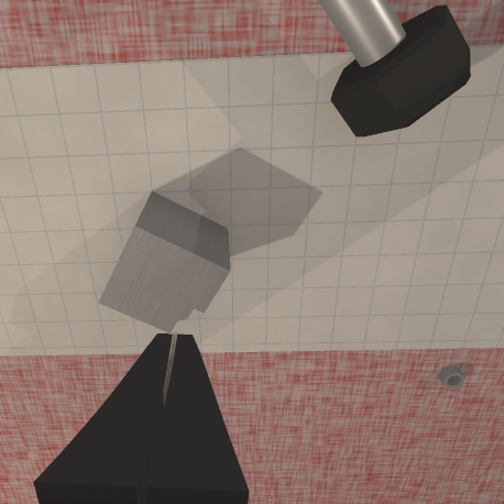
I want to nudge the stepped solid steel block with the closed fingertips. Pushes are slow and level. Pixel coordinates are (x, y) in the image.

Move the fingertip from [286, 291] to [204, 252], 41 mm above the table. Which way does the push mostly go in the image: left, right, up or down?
left

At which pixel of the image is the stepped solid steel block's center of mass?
[168, 259]

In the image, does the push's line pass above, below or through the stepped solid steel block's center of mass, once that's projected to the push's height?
Above it

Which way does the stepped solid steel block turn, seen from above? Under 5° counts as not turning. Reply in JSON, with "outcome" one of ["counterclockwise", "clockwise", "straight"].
{"outcome": "counterclockwise"}
